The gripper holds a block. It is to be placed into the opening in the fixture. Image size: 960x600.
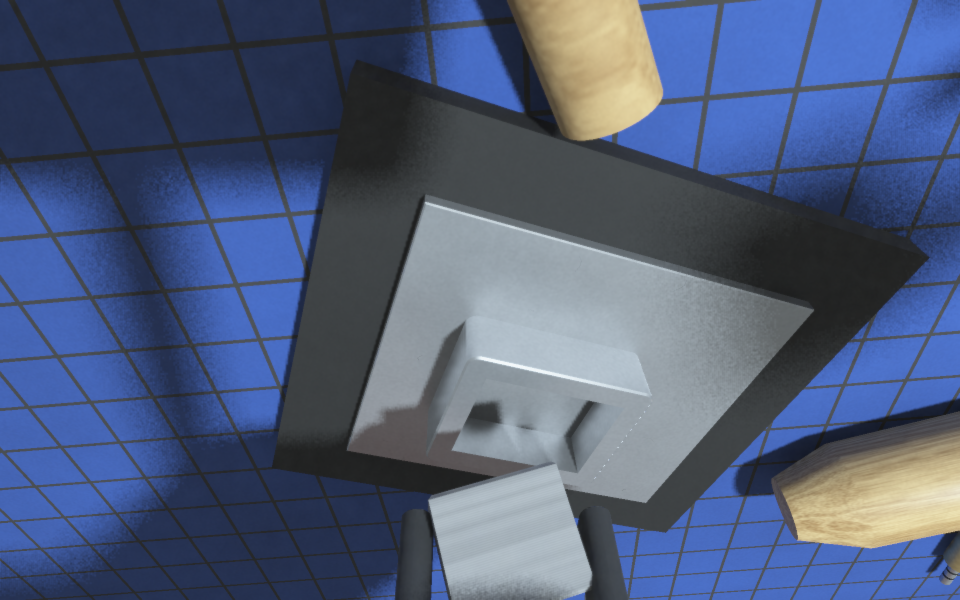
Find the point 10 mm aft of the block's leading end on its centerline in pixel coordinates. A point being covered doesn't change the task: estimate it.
(503, 539)
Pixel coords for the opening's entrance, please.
(535, 429)
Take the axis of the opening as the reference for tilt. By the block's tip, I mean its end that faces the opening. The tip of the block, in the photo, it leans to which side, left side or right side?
left
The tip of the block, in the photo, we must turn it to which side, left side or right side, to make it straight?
right
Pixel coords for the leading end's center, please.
(487, 483)
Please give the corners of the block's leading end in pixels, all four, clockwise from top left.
(431, 495), (550, 461), (536, 474), (430, 504)
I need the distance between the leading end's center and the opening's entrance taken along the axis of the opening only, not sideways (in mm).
13
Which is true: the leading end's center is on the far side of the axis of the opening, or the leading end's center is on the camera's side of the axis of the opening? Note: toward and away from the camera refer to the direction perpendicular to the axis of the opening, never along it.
Camera's side
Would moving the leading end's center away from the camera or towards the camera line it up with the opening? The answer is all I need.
Away
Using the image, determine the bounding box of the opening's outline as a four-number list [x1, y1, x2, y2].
[451, 378, 624, 473]
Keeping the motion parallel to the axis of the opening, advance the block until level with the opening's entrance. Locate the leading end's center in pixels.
(485, 430)
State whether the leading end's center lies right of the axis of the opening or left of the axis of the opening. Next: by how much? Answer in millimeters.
10 mm left
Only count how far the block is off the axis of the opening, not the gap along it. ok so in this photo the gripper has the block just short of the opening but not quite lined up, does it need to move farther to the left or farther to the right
farther to the right
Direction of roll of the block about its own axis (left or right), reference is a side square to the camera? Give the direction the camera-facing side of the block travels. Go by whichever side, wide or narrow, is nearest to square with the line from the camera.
Right
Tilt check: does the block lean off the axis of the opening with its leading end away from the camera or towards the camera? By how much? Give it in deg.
29° towards
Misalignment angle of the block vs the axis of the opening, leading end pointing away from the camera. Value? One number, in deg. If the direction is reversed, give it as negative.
-29
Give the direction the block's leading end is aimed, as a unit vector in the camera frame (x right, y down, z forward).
[-0.27, -0.88, 0.39]
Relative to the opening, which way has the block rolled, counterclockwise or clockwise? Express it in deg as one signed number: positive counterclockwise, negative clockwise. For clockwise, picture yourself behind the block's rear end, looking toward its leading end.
18
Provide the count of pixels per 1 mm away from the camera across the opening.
3.1
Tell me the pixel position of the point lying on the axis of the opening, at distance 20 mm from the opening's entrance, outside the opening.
(547, 518)
